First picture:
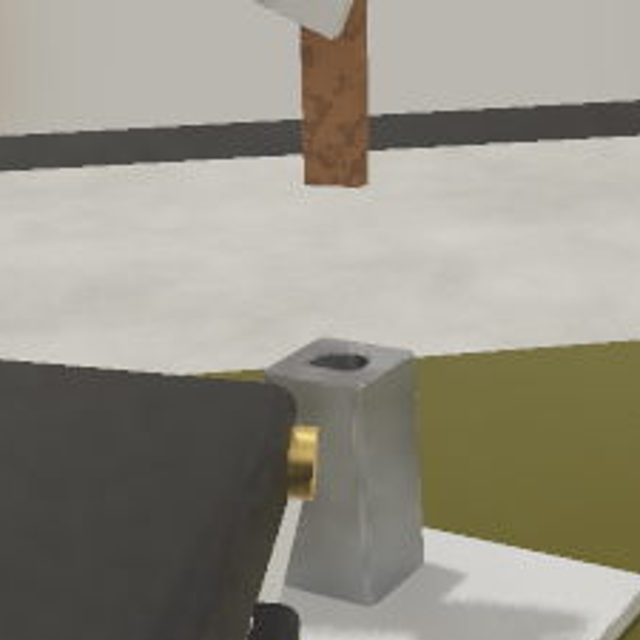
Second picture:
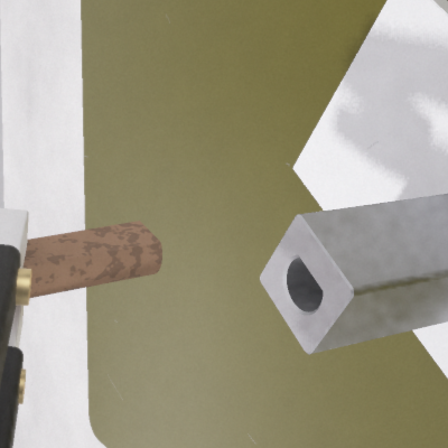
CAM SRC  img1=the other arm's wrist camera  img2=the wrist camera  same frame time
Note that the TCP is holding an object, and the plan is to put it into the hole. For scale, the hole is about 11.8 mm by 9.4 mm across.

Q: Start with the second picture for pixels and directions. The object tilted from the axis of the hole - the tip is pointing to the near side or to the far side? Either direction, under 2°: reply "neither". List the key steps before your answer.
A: If it were straight, the object would be seen about 61° from end-on
It's seen about 65° from end-on
Its back end leans 65 - 61 = 4° to the far side, so its tip points to the near side
=> Near side
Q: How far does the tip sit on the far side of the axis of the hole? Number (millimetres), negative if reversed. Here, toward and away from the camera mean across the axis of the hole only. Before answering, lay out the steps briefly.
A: The second picture: tip at [148, 245], hole at [302, 285]
The first picture: tip at [336, 183], hole at [338, 361]
Let g be the gap along the axis, d the offset away from the second picture's camera, and s the offset downward in the second picture
s ≈ -12.8 mm
In the second picture it looks 26.5 mm out along the axis: 0.78 g + 0.62 d + 0.03 s = 26.5
In the first picture it looks 2.1 mm across the axis (right is positive): 0.94 d - 0.35 s = 2.1
Solving: g = 36.5 mm, d = -2.5 mm
=> -2.5
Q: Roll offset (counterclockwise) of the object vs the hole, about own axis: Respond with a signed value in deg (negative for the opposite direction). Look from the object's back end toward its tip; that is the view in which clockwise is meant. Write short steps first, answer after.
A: Across its tip, its midline runs from [147, 265] to [150, 225]
Matched to the hole, that would run from [143, 260] to [154, 230]
So it's rolled about 21° counterclockwise
=> 21
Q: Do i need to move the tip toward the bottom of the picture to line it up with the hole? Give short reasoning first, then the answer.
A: Tip at [148, 245], hole at [302, 285]
Gap along the axis ≈ 36.4 mm
Pushed straight in, it lands at [298, 223]
Its miss has a component of 61.0 px toward the top of the picture
Scale that way ≈ 4.76 px/mm
Offset = 61.0 / 4.76 = 12.8 mm
=> Yes
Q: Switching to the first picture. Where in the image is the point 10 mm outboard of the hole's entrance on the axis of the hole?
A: [334, 310]
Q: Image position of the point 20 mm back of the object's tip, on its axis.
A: [334, 57]
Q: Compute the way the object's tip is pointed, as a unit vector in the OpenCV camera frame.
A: [-0.01, 0.87, 0.49]
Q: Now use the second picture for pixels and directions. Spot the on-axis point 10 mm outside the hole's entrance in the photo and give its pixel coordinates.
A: [264, 292]
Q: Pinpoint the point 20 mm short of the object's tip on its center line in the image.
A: [50, 263]
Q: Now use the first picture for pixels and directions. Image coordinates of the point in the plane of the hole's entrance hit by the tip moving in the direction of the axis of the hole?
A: [351, 384]
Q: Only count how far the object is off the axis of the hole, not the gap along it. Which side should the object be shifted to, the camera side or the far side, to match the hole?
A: The far side, 12.9 mm.
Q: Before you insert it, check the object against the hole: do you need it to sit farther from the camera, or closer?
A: Farther
